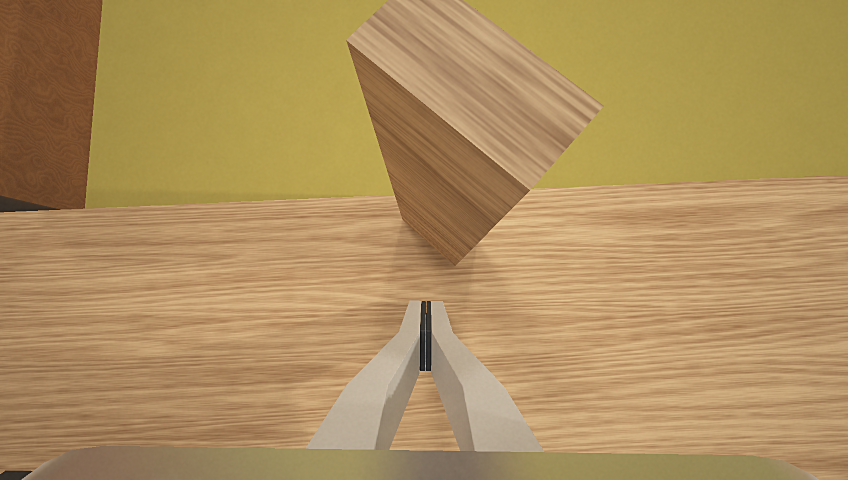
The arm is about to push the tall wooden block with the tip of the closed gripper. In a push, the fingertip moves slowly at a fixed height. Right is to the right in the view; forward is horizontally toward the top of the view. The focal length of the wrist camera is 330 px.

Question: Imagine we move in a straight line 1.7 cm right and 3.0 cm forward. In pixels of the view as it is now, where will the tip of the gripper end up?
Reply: (465, 245)

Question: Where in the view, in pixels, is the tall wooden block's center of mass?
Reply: (447, 194)

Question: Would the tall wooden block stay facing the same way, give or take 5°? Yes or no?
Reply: No

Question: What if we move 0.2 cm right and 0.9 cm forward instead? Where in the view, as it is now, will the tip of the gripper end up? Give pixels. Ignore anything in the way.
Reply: (431, 295)

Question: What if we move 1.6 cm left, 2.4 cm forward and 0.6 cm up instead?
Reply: (385, 258)
